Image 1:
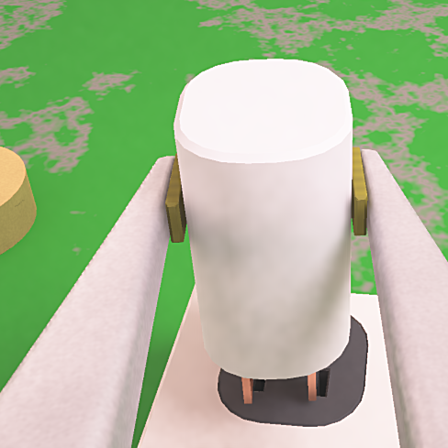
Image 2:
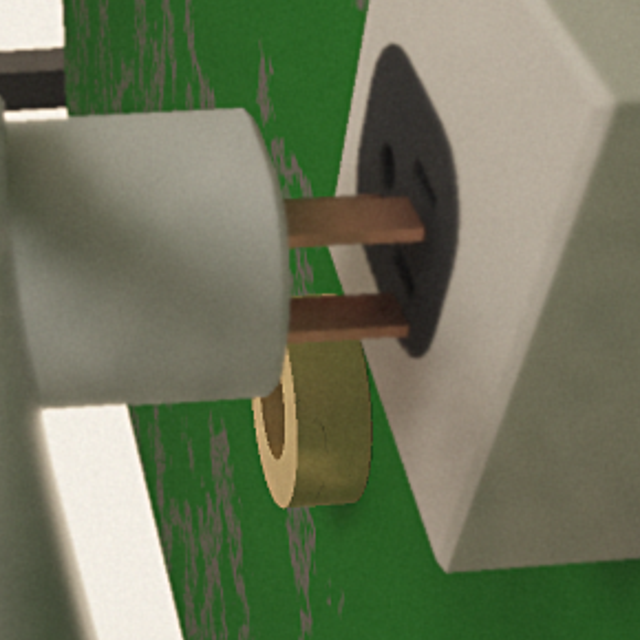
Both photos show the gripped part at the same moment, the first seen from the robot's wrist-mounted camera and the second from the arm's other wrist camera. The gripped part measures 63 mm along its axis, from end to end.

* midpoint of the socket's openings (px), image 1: [294, 360]
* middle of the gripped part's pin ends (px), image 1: [280, 371]
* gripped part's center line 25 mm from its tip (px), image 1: [274, 280]
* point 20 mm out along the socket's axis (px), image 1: [291, 291]
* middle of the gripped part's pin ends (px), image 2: [397, 241]
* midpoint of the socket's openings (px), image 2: [400, 200]
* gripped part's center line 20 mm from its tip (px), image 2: [220, 251]
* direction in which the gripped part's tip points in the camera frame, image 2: [1.00, -0.06, 0.02]
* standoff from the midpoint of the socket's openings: 1.2 mm
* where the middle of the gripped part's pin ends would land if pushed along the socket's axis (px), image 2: [407, 240]
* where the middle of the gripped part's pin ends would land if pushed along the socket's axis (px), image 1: [280, 375]
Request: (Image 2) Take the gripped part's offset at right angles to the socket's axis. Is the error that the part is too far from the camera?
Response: No
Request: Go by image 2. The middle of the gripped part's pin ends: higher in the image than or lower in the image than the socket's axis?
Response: lower
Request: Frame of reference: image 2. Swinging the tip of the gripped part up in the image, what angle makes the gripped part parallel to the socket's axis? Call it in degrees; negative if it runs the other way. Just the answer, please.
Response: 1
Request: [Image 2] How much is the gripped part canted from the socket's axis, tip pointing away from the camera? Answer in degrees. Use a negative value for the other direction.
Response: -1
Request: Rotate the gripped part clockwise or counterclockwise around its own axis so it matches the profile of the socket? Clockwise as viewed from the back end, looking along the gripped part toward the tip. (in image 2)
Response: clockwise
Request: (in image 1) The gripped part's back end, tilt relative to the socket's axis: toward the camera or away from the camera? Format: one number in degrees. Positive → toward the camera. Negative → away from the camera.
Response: -1
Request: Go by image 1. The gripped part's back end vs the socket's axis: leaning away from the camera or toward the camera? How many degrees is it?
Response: 1° away
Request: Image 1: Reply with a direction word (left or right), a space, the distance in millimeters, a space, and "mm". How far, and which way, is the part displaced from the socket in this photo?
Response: left 3.1 mm
